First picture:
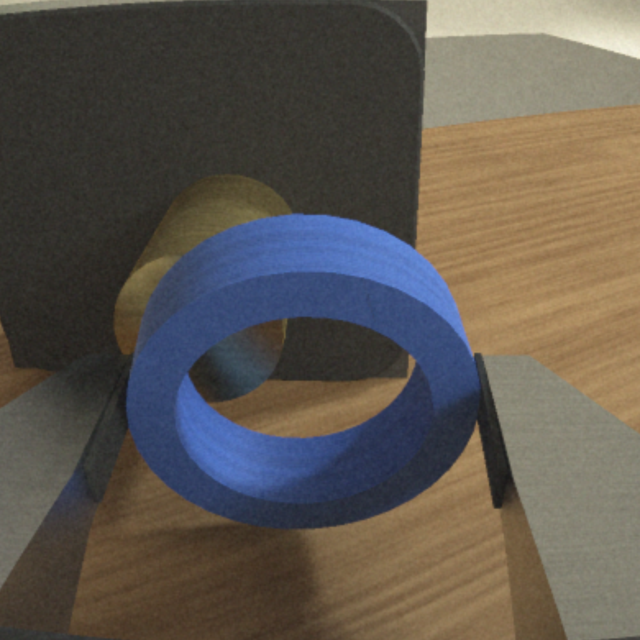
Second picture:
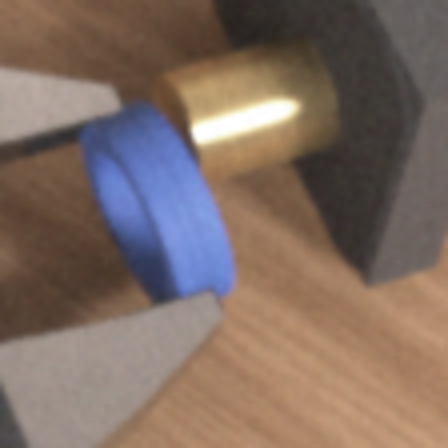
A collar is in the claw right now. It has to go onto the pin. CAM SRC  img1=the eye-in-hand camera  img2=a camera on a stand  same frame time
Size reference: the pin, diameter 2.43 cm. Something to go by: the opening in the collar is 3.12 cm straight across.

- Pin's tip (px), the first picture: (197, 332)
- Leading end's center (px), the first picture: (301, 355)
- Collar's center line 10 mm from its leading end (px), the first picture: (303, 407)
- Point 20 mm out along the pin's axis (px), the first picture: (167, 420)
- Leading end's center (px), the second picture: (183, 197)
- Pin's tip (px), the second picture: (175, 131)
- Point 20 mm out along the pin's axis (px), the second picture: (86, 157)
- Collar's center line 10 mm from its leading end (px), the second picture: (139, 217)
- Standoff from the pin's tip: 4.7 mm
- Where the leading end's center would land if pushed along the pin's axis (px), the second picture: (204, 190)
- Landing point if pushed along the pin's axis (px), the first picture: (303, 336)

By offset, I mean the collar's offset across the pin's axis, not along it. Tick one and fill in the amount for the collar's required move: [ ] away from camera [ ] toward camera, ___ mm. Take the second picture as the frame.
Away from camera, 6.7 mm

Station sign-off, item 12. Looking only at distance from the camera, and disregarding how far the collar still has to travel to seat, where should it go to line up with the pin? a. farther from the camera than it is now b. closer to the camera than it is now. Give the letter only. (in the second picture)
a

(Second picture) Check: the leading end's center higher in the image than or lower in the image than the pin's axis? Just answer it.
Lower

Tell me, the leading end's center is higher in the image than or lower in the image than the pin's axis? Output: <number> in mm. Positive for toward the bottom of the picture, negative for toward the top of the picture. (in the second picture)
+13.2

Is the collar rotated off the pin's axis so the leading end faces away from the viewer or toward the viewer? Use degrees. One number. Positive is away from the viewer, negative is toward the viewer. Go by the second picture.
-4

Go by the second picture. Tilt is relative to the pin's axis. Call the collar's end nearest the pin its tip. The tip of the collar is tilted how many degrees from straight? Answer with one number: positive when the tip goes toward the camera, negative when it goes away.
+4°

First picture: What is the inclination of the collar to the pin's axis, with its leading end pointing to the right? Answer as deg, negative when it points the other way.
-7

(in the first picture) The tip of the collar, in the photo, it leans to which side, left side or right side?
left
